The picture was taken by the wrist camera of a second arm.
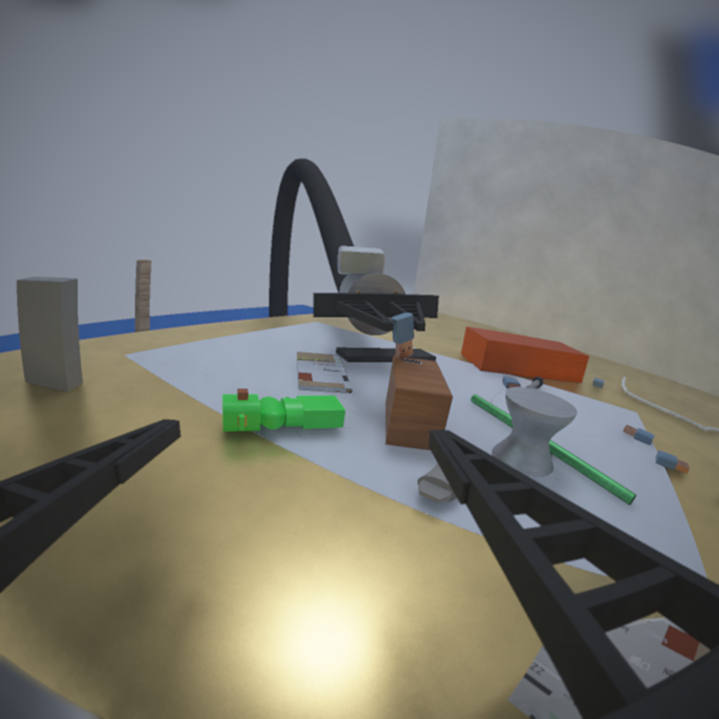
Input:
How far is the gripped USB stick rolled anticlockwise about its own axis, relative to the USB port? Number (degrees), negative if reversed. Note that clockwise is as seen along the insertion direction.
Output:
38.8
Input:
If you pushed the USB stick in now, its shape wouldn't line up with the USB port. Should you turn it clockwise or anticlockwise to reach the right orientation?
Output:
Turn it clockwise.
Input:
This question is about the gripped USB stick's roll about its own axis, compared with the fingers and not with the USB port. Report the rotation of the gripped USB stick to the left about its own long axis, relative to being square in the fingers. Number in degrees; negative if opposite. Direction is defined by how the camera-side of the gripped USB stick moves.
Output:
-26.7
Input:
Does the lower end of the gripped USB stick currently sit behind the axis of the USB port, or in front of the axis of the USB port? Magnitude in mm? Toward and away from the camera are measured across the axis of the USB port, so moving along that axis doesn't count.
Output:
Unclear from this view: probably between 1.0 mm behind and 12.0 mm behind. I'd look again from closer, or from another side.
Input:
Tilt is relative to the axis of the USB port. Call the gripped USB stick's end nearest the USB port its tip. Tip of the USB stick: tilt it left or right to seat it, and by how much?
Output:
Left by 12.0°
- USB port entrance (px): (411, 361)
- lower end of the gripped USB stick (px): (404, 355)
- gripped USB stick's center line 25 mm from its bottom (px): (402, 322)
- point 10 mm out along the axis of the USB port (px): (414, 347)
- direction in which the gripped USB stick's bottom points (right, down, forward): [0.10, 0.89, 0.45]
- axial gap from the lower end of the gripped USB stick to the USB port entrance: 1.8 mm
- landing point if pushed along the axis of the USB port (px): (404, 358)
